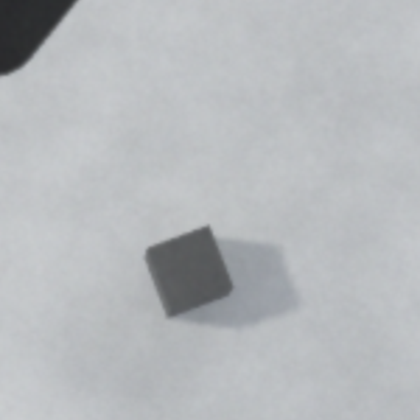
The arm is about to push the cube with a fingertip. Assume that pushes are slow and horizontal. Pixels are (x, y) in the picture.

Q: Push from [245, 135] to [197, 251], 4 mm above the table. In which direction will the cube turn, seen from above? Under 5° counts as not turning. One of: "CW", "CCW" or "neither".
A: neither
